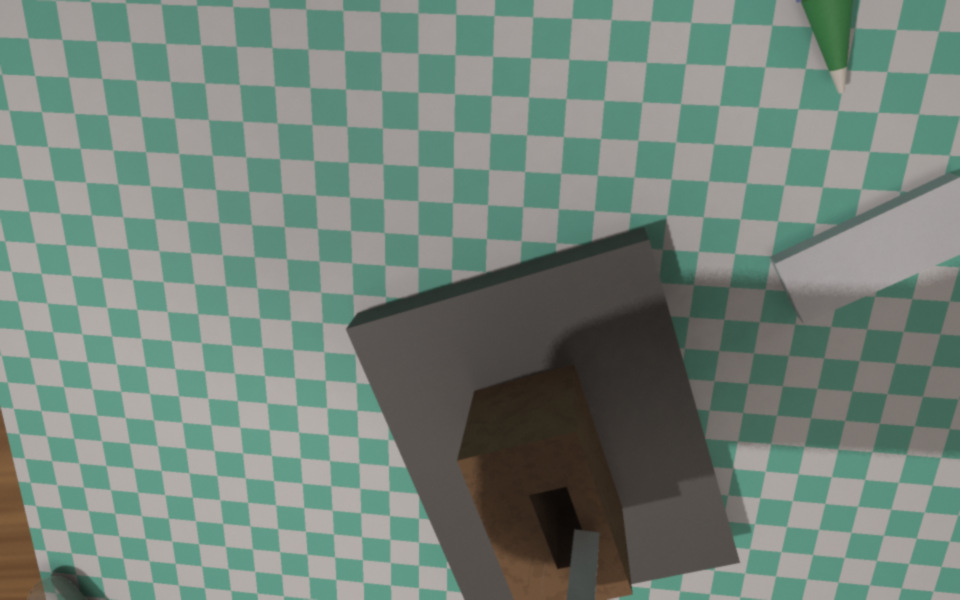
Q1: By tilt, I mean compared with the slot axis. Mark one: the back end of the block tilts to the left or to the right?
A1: left
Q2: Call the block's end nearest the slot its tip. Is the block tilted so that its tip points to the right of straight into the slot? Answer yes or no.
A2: yes
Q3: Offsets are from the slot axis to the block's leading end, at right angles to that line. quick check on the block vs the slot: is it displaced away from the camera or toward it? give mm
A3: away from the camera, 6.9 mm
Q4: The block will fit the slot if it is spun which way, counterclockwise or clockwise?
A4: counterclockwise
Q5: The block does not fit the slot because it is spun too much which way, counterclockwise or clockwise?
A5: clockwise
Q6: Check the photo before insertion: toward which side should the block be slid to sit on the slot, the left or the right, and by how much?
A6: The left, 5.1 mm
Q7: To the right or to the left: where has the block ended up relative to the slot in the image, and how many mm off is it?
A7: To the right, 5.1 mm
